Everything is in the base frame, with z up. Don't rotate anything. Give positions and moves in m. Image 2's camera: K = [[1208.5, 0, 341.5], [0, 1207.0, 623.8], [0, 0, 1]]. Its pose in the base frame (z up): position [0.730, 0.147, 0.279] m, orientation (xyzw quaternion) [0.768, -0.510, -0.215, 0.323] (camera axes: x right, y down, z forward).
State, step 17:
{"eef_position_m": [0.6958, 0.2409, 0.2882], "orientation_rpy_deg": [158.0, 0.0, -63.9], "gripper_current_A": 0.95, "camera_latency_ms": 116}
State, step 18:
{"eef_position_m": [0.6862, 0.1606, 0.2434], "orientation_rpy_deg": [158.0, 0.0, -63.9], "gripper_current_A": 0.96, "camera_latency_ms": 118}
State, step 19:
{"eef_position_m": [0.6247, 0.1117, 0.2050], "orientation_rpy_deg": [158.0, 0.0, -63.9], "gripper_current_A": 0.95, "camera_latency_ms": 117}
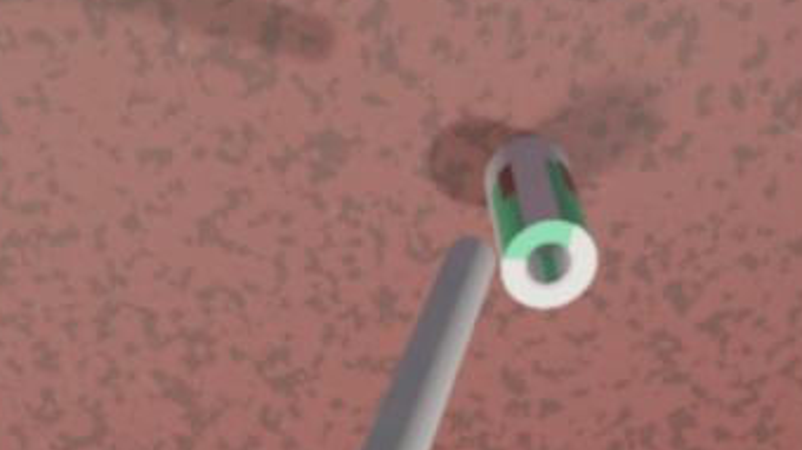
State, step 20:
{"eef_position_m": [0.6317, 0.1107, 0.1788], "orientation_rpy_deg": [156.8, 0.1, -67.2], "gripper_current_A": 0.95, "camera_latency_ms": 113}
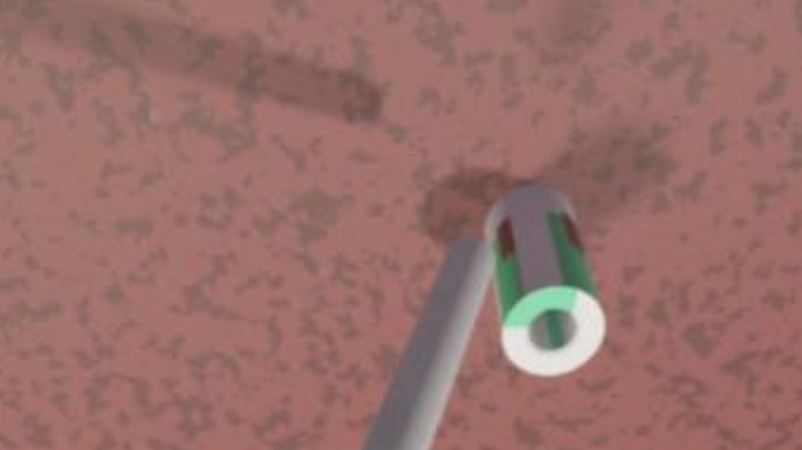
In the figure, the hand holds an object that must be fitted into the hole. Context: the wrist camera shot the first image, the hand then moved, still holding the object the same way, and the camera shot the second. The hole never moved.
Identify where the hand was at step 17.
[0.6958, 0.2409, 0.2882]
